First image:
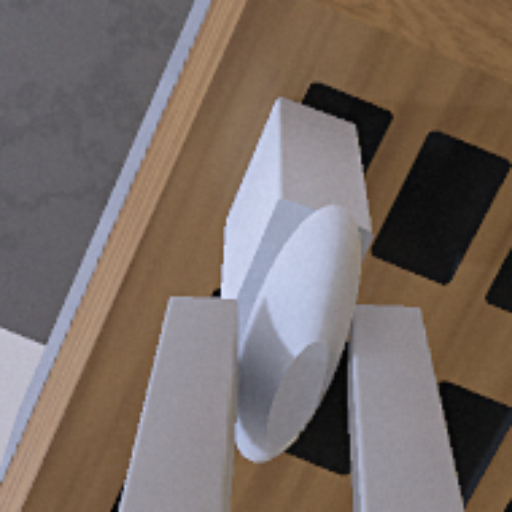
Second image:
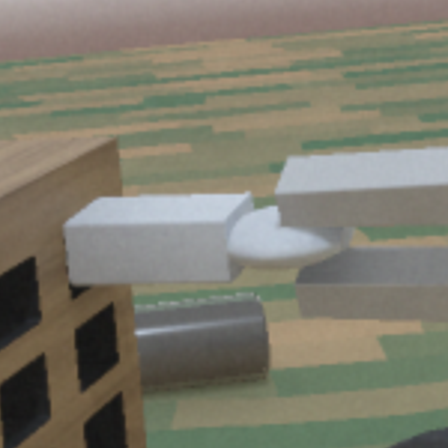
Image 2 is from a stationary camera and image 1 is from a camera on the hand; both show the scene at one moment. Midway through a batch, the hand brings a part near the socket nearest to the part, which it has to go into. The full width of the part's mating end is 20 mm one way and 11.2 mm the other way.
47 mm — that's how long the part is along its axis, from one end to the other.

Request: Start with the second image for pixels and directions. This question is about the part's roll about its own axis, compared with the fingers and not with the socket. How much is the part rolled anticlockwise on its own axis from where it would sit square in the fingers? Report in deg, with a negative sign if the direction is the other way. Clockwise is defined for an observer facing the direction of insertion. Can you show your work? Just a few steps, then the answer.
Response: Across its leading end, its midline runs from (80, 211) to (86, 269)
Square in the fingers, that would run from (77, 215) to (89, 265)
So it's rolled about 21° clockwise
Answer: -21

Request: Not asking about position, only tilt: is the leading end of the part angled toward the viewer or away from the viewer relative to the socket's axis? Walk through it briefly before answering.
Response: If it were straight, the part would be seen about 68° from end-on
It's seen about 71° from end-on
Its rear end leans 71 - 68 = 3° away from the viewer, so its leading end points toward the viewer
Answer: toward

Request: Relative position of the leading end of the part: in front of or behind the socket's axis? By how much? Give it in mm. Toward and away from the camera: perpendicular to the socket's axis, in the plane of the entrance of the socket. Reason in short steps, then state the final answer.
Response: The second image: leading end at (83, 240), socket at (88, 255)
The first image: leading end at (290, 172), socket at (323, 161)
Let g be the gap along the axis, d the offset away from the second image's camera, and s the offset downward in the second image
s ≈ -2.6 mm
In the second image it looks -0.8 mm out along the axis: 0.93 g + 0.37 d = -0.8
In the first image it looks 1.5 mm out along the axis: 0.47 g - 0.7 d + 0.54 s = 1.5
Solving: g = 0.6 mm, d = -3.7 mm
Answer: in front, 3.7 mm

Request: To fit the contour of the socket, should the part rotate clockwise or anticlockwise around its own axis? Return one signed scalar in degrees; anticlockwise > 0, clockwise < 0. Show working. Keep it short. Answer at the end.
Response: Across its leading end, its midline runs from (80, 211) to (86, 269)
Matched to the socket, that would run from (80, 211) to (86, 270)
So it's rolled about 2° anticlockwise
Answer: -2
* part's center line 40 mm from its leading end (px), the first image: (295, 352)
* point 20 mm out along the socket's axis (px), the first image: (325, 244)
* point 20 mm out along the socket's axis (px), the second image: (194, 254)
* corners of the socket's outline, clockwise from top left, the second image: (64, 235), (105, 210), (111, 274), (70, 302)
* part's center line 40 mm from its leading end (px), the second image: (306, 235)
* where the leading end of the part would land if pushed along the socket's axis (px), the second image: (80, 240)
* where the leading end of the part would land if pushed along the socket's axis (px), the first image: (290, 170)

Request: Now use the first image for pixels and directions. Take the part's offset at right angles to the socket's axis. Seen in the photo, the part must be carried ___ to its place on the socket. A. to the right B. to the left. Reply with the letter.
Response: A

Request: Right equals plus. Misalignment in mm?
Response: -4.3 mm
